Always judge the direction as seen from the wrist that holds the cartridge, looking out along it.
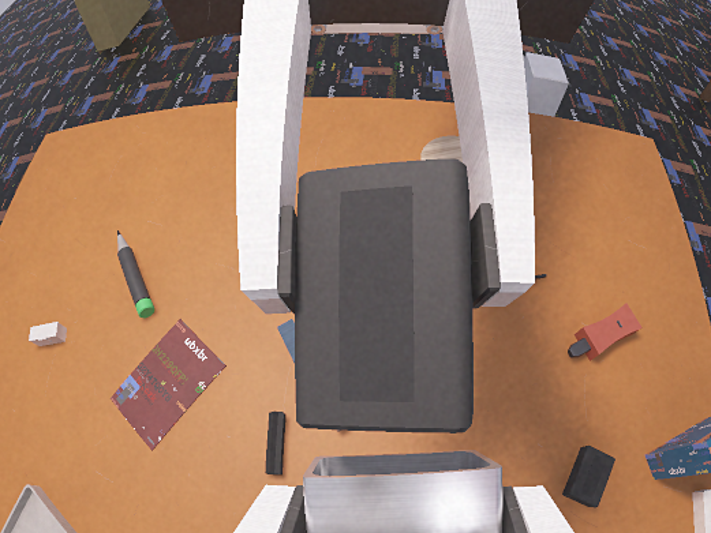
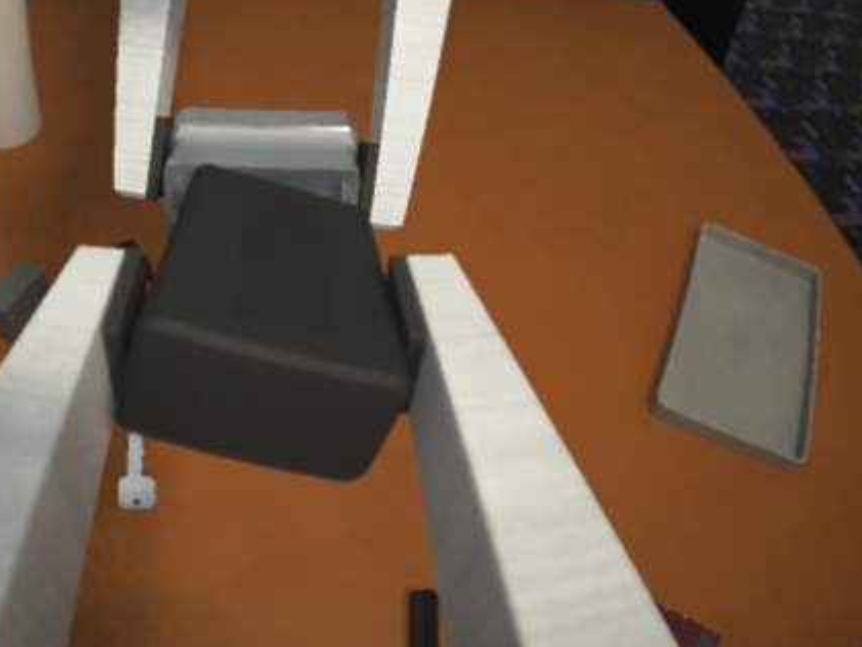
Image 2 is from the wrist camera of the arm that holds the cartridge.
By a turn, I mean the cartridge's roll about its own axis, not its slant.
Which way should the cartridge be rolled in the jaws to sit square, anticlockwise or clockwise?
Anticlockwise

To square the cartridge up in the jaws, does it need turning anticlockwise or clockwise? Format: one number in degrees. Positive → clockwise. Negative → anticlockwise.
-16
